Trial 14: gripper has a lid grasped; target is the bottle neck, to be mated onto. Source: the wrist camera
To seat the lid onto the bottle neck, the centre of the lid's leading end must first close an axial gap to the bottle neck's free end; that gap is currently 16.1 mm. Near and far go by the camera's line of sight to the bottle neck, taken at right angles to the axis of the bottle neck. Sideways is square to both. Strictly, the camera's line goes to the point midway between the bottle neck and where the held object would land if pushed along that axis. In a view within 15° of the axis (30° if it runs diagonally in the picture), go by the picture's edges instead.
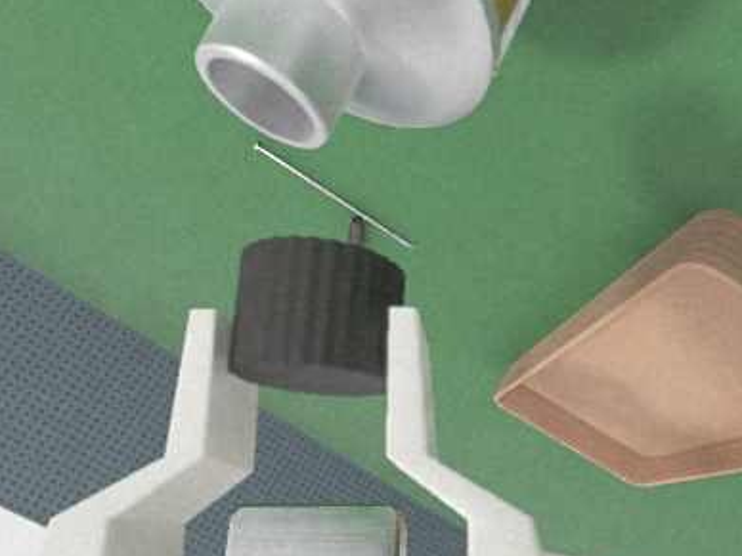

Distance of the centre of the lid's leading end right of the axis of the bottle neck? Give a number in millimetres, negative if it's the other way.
19.4
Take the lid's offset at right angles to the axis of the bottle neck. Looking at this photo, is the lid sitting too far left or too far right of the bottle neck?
It's sitting too far right.
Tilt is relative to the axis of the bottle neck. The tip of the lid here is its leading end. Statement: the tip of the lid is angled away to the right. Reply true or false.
false
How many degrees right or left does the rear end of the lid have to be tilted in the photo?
18° left.
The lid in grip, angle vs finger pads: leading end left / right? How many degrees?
Right, 4 deg
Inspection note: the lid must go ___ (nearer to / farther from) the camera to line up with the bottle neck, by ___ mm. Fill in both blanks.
Nearer to, 6.4 mm
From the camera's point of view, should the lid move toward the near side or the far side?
Toward the near side.
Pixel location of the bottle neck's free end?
(262, 103)
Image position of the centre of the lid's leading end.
(325, 269)
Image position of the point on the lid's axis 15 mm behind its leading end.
(316, 356)
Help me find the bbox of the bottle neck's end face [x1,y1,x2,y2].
[196, 49, 324, 148]
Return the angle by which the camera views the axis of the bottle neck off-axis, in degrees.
67 deg
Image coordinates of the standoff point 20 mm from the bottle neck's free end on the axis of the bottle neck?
(201, 217)
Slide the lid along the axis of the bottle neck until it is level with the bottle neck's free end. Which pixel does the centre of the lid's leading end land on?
(366, 187)
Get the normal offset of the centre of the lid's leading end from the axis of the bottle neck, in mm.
20.5 mm
